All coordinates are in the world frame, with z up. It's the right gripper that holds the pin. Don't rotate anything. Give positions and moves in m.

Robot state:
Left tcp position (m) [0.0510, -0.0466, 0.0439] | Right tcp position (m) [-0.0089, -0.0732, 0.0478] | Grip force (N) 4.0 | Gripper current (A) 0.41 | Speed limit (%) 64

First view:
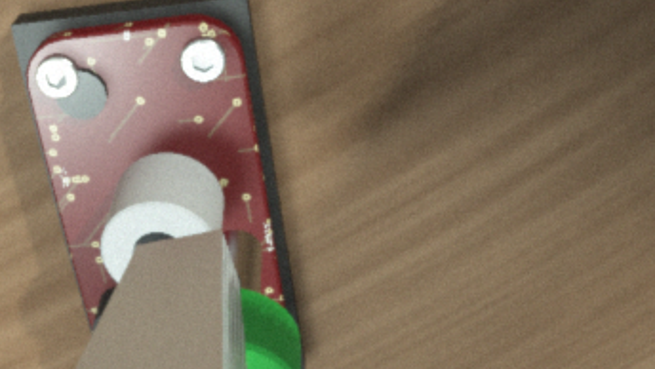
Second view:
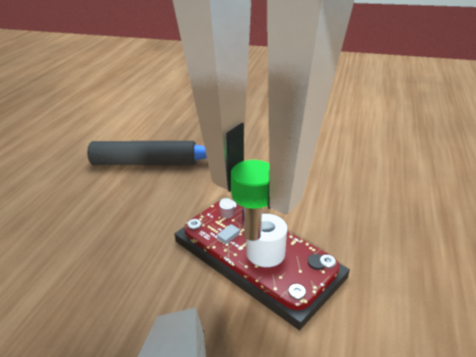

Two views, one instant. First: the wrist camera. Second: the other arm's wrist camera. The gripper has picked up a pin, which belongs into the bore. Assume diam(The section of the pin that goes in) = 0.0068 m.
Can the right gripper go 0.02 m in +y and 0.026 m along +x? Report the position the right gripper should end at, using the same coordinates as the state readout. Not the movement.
[0.0171, -0.0532, 0.0478]

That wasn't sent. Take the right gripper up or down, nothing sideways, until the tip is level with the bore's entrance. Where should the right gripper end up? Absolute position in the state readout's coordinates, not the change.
[-0.0089, -0.0732, 0.0442]
